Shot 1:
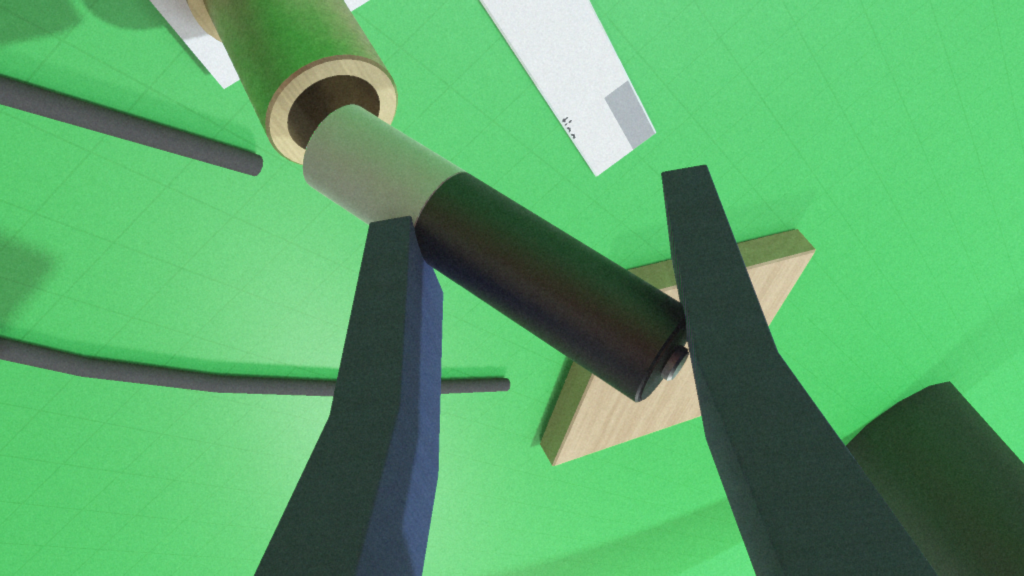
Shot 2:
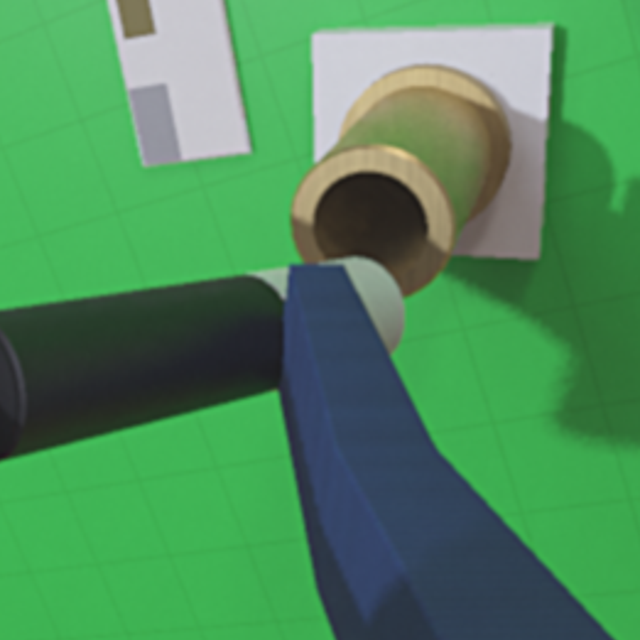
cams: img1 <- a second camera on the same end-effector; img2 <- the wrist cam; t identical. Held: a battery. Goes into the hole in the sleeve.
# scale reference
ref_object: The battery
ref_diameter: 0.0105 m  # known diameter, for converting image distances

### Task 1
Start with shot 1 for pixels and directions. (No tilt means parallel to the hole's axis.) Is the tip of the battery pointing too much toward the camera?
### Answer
Yes
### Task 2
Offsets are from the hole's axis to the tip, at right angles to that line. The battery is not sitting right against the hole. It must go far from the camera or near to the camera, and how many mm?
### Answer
Far from the camera, by 5 mm.
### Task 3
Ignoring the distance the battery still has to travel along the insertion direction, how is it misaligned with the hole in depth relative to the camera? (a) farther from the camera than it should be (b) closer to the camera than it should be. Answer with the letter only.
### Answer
b
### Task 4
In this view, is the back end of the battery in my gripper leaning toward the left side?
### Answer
No
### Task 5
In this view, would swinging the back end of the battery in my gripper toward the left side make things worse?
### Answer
No
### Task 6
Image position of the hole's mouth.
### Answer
(334, 115)
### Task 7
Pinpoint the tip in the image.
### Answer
(334, 145)
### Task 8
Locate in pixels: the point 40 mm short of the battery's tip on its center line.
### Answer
(634, 337)
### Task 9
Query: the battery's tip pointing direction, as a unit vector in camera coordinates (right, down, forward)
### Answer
[-0.79, -0.52, 0.32]
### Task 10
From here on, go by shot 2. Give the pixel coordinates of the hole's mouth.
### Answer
(369, 227)
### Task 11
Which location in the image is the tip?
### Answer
(360, 312)
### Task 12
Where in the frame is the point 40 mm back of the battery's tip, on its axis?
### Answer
(21, 380)
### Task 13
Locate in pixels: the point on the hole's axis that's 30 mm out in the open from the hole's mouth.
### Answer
(287, 344)
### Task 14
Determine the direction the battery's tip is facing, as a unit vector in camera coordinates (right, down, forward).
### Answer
[0.73, -0.12, 0.67]
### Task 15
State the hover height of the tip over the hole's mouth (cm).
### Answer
1.0 cm
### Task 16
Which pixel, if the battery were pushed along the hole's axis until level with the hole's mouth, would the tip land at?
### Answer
(381, 276)
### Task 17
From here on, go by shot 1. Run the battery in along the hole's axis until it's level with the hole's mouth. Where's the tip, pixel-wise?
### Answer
(305, 93)
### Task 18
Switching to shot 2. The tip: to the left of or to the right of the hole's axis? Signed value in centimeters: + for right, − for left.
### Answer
0.2
